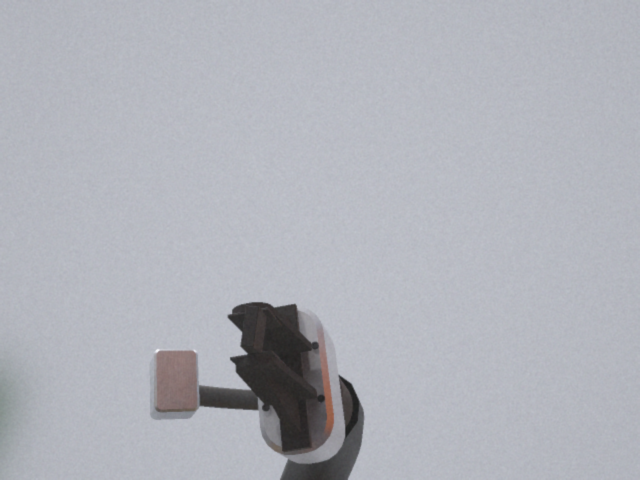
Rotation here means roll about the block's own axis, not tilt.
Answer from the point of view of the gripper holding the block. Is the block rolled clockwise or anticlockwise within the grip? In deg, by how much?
anticlockwise, 13°
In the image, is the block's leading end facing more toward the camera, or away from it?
toward
